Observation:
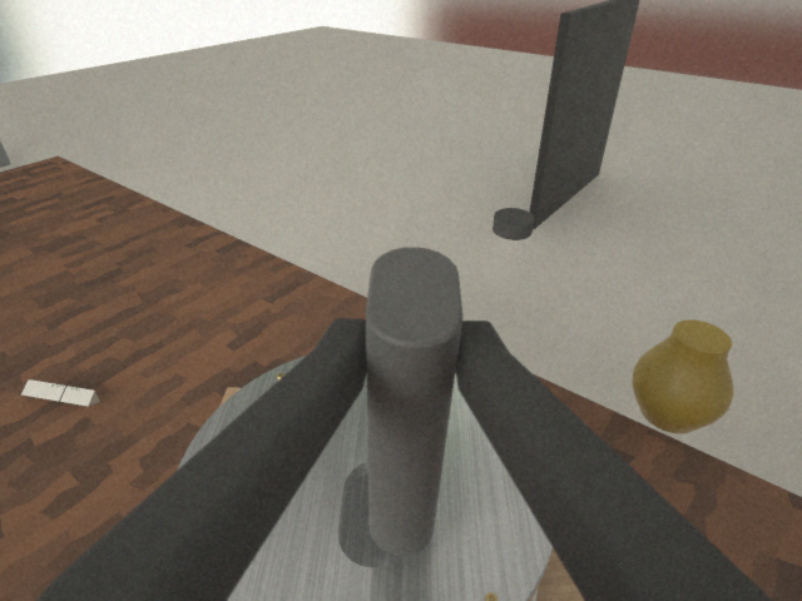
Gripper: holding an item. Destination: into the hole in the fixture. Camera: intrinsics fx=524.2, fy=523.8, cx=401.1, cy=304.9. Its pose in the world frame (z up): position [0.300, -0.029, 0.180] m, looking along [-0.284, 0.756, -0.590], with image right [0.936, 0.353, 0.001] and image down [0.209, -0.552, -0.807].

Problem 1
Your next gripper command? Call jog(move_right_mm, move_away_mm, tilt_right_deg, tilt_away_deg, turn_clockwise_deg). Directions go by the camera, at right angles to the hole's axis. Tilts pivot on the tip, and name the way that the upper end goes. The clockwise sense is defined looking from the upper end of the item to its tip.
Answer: jog(-8.8, 1.5, -2, 3, 0)

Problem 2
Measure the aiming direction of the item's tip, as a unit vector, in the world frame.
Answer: [-0.05, 0.04, -1.00]

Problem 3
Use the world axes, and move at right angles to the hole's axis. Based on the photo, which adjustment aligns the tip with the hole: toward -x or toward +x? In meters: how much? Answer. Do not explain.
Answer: -x, 0.0087 m

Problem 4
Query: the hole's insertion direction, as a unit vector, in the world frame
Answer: [0.00, 0.00, -1.00]

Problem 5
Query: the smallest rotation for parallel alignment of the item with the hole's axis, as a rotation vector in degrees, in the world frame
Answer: [-2, -3, 0]

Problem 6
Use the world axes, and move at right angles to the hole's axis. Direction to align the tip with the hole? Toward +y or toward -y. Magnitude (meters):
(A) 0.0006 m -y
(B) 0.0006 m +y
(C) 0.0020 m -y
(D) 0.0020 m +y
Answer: C
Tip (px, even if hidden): (402,502)
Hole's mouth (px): (377,508)
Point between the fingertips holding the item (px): (411,341)
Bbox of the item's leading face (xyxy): [371, 457, 432, 554]
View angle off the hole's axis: 33°
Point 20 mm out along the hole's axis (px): (375,474)
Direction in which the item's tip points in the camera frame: [-0.03, 0.78, 0.63]

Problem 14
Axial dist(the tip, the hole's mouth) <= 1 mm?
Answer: No
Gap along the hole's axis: 0.0060 m
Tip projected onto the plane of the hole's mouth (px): (402,511)
